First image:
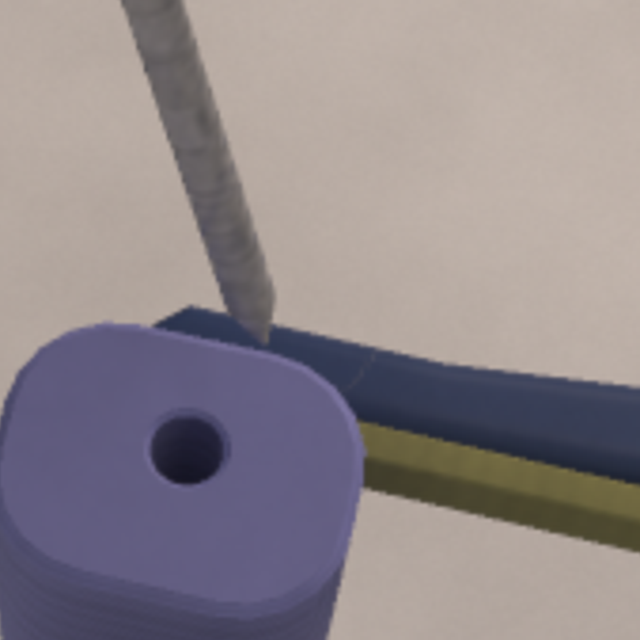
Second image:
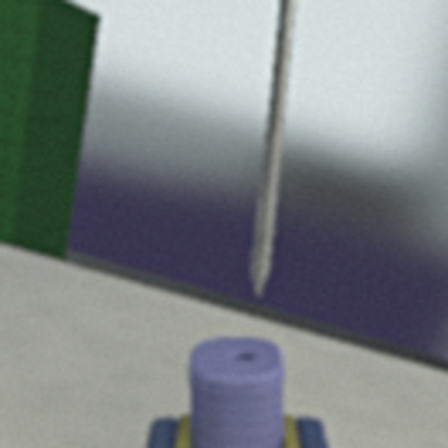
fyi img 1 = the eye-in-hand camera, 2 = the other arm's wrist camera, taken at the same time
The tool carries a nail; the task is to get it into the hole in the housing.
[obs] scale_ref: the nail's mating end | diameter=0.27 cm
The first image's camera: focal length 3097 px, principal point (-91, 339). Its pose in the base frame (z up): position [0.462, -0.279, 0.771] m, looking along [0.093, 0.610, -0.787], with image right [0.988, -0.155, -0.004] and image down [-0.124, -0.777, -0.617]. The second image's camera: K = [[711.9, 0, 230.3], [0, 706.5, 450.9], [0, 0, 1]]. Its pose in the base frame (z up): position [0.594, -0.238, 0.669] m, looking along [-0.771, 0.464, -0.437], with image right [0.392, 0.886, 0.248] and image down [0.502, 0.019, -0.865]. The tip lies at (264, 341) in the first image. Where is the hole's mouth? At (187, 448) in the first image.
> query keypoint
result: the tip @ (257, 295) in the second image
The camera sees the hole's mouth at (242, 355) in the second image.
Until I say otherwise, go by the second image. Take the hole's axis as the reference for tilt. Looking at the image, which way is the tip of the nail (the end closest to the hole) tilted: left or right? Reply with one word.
left
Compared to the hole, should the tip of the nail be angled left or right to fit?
Right.
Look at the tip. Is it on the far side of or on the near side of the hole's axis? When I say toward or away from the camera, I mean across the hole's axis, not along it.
Near side
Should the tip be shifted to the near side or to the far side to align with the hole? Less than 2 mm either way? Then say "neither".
Far side
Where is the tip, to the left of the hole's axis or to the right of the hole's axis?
Right
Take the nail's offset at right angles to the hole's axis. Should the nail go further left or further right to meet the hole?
left
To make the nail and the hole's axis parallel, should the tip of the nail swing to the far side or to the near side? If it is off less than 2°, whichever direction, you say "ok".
Far side
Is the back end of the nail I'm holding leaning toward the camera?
No.
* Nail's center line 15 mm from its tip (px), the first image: (210, 178)
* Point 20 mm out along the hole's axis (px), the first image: (199, 301)
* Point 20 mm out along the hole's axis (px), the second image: (242, 236)
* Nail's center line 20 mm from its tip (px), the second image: (271, 162)
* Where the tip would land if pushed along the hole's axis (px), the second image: (256, 362)
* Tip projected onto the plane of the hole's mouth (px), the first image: (253, 422)
